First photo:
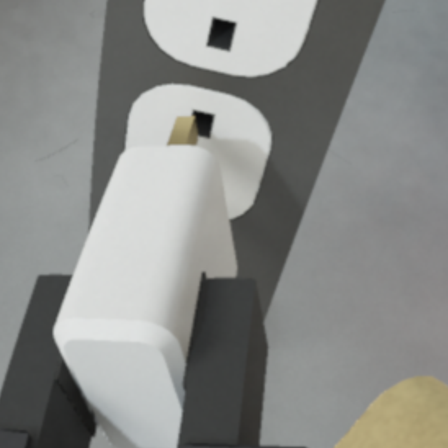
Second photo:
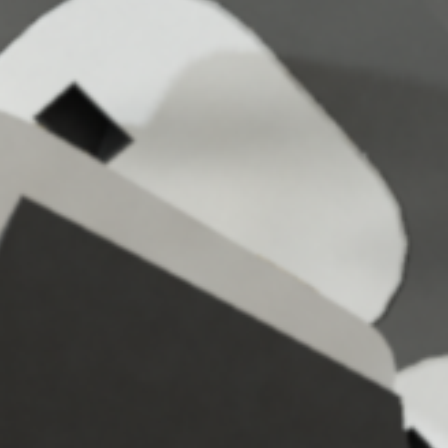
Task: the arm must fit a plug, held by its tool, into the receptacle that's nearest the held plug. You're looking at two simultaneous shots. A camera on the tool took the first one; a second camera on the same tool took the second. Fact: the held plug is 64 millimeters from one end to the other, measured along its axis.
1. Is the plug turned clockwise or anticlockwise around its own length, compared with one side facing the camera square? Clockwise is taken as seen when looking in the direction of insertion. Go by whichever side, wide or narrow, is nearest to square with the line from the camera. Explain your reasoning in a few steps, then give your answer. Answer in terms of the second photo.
Across its leading end, its midline runs from (22, 137) to (306, 304)
Square to the camera, that would run from (11, 162) to (320, 281)
So it's rolled about 10° clockwise
=> Clockwise
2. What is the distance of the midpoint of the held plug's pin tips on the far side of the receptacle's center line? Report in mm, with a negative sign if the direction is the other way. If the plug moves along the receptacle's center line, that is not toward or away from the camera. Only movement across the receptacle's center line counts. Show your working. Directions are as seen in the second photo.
The second photo: leading end at (166, 221), receptacle at (171, 215)
The first photo: leading end at (195, 166), receptacle at (194, 159)
Let g be the gap along the axis, d the offset away from the second photo's camera, and s the offset to the right in the second photo
s ≈ -0.3 mm
In the second photo it looks 0.5 mm out along the axis: 0.47 g + 0.88 d = 0.5
In the first photo it looks 1.4 mm out along the axis: 0.69 g + 0.45 d + 0.56 s = 1.4
Solving: g = 2.9 mm, d = -1.0 mm
=> -1.0
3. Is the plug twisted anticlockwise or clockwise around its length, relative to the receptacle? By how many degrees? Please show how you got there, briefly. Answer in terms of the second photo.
Across its leading end, its midline runs from (22, 137) to (306, 304)
Matched to the receptacle, that would run from (52, 100) to (273, 335)
So it's rolled about 18° anticlockwise
=> Anticlockwise, 18°
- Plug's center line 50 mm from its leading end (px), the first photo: (148, 340)
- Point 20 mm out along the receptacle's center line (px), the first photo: (178, 223)
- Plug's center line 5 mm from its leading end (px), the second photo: (156, 247)
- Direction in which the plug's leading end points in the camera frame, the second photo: [0.07, -0.61, 0.79]
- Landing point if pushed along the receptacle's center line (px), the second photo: (169, 205)
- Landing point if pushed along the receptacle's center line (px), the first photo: (197, 157)
